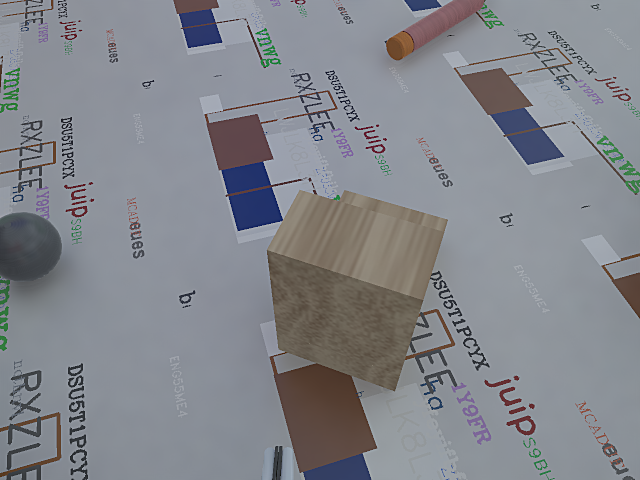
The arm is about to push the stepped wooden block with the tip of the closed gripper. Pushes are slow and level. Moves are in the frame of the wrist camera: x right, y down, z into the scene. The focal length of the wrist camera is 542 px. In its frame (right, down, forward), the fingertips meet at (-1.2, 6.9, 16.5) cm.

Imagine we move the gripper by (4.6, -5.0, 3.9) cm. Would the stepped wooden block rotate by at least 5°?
Yes.

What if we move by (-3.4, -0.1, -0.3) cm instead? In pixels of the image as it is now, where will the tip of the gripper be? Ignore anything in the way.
(165, 470)

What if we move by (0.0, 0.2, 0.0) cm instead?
(279, 474)

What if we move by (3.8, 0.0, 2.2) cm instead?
(395, 441)

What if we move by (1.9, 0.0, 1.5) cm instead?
(338, 448)

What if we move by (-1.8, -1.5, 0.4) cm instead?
(221, 413)

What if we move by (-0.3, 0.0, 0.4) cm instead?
(271, 462)

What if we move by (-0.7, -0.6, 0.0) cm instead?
(255, 447)
